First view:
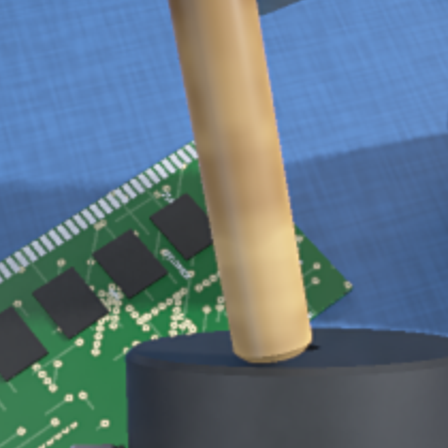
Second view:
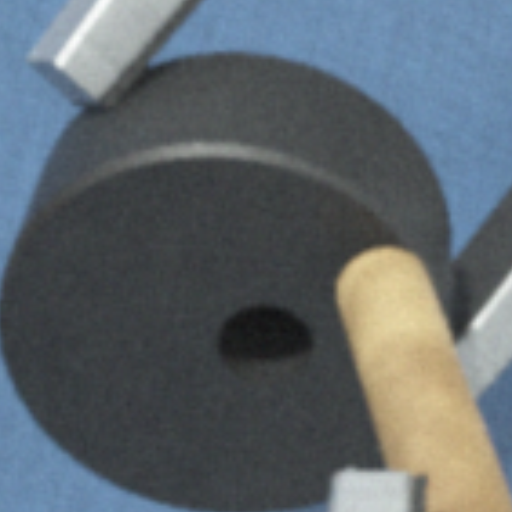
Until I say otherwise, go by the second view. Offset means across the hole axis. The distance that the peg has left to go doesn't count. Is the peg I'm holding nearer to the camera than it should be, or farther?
It's nearer than it should be.

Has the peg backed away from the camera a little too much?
No

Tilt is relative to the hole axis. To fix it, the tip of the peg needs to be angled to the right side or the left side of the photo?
It needs to be angled to the right side.

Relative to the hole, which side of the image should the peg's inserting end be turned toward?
Right

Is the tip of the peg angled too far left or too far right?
Too far left

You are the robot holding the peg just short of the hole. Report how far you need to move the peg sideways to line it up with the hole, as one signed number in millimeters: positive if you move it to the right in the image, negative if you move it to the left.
-9.2 mm
